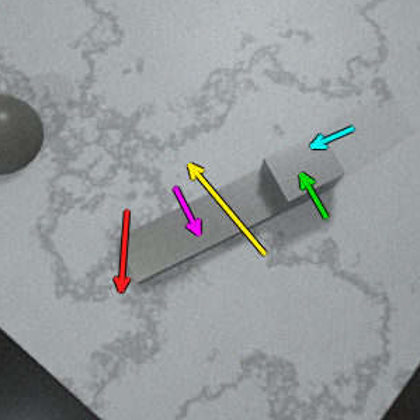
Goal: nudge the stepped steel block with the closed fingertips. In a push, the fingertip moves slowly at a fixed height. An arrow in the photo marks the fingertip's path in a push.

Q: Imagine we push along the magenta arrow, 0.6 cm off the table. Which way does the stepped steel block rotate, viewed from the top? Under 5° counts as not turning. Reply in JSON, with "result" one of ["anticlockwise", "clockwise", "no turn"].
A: {"result": "anticlockwise"}
